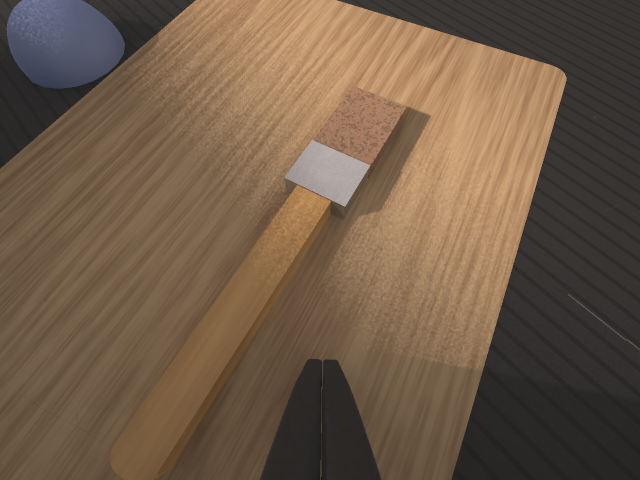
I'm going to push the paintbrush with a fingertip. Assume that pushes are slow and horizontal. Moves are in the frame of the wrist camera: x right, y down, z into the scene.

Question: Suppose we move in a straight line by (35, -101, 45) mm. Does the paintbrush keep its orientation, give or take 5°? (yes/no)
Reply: yes

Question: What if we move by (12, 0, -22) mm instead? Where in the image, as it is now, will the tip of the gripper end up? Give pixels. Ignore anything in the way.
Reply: (362, 403)

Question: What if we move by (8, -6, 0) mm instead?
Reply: (342, 355)
